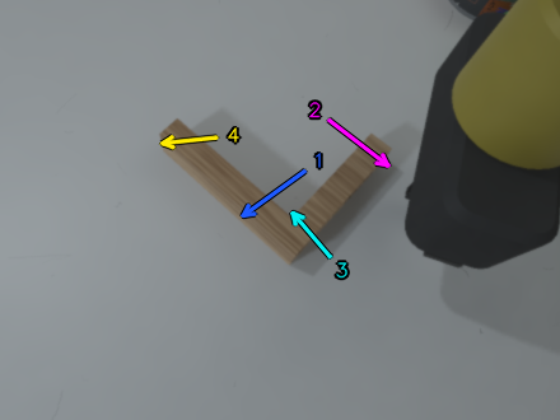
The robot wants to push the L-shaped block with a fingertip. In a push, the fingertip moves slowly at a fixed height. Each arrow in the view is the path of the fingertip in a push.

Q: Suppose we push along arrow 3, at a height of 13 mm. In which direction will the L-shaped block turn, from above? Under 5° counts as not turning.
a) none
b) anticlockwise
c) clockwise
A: a
